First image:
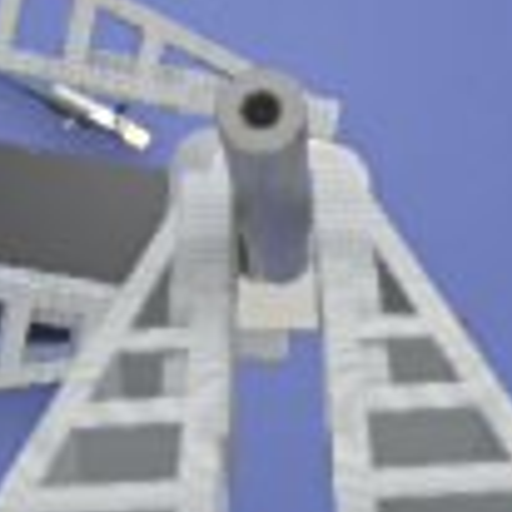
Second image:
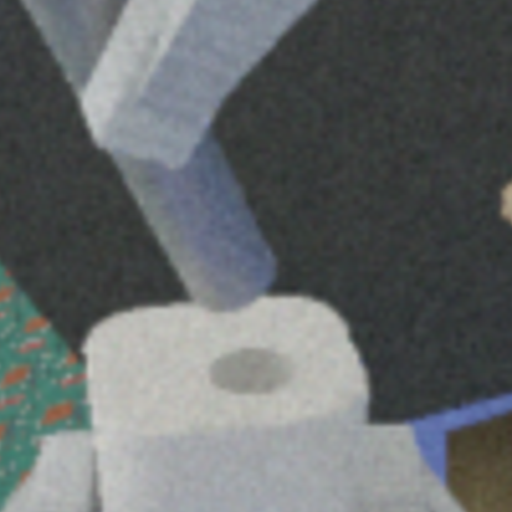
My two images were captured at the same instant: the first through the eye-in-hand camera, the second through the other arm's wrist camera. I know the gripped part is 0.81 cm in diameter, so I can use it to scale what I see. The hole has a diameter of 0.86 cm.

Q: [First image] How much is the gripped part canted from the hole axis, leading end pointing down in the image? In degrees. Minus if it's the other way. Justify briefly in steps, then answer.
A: Leading end at [280, 254]
50 mm back along its center line: [264, 137]
If it were straight, that would be at [408, 338]
The difference has a component of 198.0 px up in the image
At about 10.72 px/mm, that's 198.0 / 10.72 = 18.5 mm
Its rear end leans asin(18.5 / 50) = 22° that way, so its leading end points down in the image
So: 22
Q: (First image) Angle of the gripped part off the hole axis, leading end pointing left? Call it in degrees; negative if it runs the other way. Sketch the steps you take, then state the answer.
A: Leading end at [280, 254]
50 mm back along its center line: [264, 137]
If it were straight, that would be at [408, 338]
The difference has a component of 128.8 px left
At about 10.4 px/mm, that's 128.8 / 10.4 = 12.4 mm
Its rear end leans asin(12.4 / 50) = 14° that way, so its leading end points right
So: -14
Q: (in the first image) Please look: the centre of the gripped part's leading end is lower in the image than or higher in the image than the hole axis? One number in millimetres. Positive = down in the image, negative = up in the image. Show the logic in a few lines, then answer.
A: Leading end at [280, 254], hole at [263, 254]
Gap along the axis ≈ 10.2 mm
Pushed straight in, it lands at [262, 242]
Its miss has a component of 11.6 px up in the image
Scale that way ≈ 7.26 px/mm
Offset = 11.6 / 7.26 = 1.6 mm
So: -1.6
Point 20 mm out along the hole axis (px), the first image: [300, 279]
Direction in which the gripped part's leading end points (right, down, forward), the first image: [0.01, 0.29, 0.96]
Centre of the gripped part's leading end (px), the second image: [233, 278]
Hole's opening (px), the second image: [253, 371]
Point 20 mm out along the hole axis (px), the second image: [247, 175]
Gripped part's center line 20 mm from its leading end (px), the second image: [148, 117]
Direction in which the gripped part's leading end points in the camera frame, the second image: [0.32, 0.57, 0.76]
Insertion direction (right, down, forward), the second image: [0.03, 0.84, 0.54]
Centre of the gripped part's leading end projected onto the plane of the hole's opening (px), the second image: [236, 373]
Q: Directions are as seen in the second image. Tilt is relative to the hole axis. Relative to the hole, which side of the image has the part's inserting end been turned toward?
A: Right
